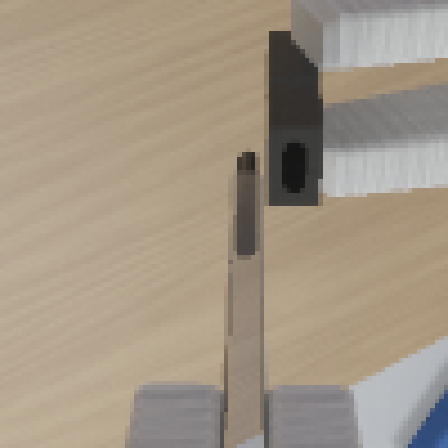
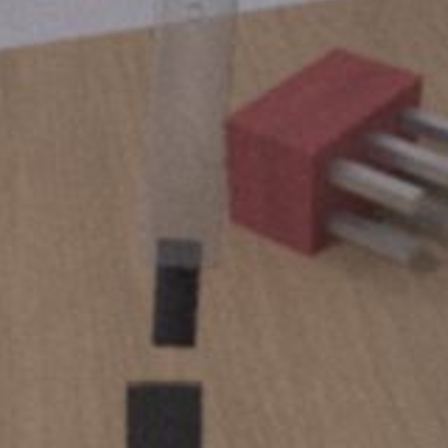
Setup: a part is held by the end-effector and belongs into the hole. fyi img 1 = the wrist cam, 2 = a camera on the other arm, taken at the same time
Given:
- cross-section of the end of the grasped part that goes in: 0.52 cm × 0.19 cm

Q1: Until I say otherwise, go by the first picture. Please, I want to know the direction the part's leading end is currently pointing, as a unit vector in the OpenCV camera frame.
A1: [-0.01, -0.46, 0.89]

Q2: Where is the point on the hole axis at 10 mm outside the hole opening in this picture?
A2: (295, 218)

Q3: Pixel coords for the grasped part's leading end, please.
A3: (247, 175)

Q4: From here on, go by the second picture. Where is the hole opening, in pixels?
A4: (164, 383)

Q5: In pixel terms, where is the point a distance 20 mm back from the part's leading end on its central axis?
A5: (184, 168)

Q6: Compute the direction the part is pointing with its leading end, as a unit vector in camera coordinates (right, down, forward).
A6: [-0.06, 0.98, 0.19]

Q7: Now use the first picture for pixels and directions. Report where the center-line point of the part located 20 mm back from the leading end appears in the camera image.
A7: (246, 272)

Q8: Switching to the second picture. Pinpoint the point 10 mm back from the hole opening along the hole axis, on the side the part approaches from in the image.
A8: (164, 293)

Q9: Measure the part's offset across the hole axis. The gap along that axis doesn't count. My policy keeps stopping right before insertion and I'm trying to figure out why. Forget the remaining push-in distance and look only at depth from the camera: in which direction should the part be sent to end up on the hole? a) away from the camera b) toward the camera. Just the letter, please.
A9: b

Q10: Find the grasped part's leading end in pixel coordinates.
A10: (173, 347)

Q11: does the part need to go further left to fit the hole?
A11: yes

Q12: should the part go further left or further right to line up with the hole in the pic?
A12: further left

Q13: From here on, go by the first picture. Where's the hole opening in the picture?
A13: (294, 167)

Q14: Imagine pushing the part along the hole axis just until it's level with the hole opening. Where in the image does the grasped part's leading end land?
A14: (248, 157)

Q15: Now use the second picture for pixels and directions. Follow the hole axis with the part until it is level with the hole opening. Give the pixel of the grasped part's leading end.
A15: (173, 378)
